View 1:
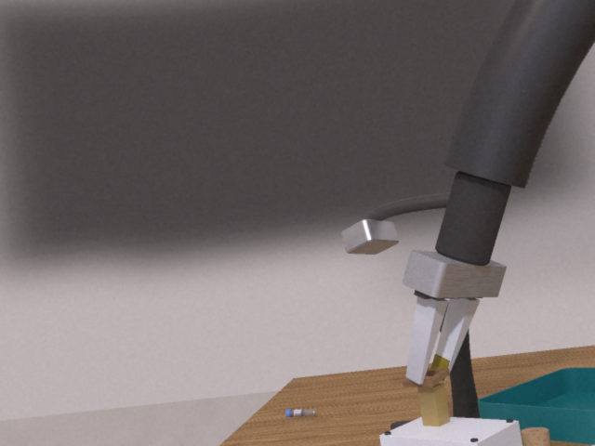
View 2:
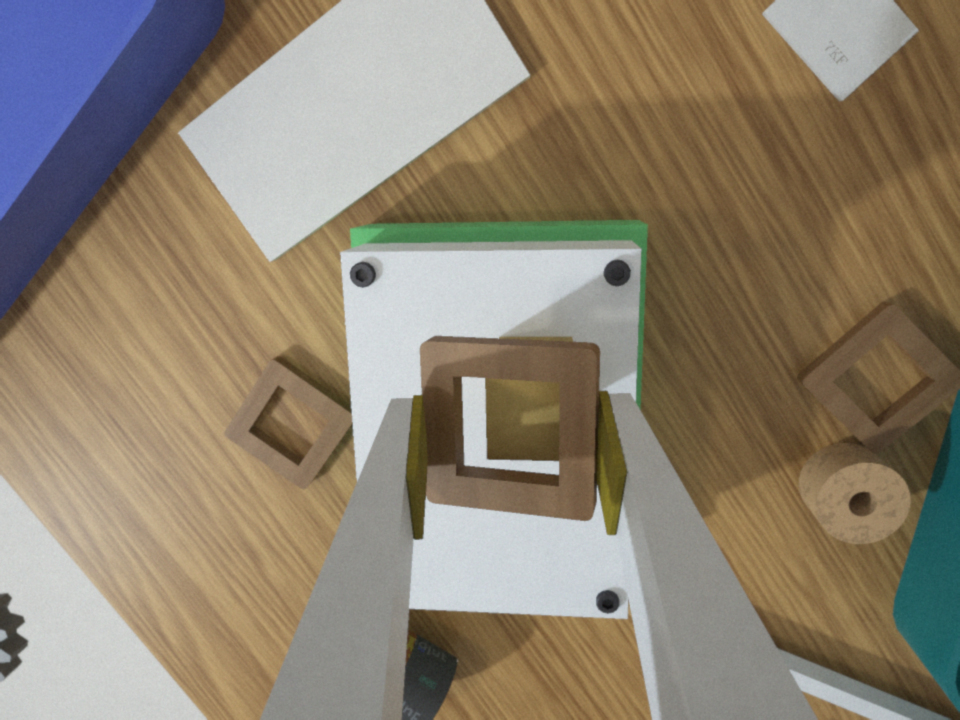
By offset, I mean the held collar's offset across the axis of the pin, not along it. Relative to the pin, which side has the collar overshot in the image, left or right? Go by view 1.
Left
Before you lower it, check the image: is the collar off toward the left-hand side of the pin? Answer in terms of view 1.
Yes
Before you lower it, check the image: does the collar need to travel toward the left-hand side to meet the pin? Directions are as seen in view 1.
No
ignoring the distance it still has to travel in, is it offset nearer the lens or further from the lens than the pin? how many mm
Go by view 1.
nearer the lens, 1.9 mm
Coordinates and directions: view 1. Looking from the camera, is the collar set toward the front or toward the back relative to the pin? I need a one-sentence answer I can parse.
It is set toward the front.
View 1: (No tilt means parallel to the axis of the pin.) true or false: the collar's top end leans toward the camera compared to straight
true
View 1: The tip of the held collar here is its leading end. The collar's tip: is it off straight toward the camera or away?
Away, by 8°.
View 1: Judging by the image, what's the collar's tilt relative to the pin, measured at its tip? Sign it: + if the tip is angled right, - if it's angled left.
6°
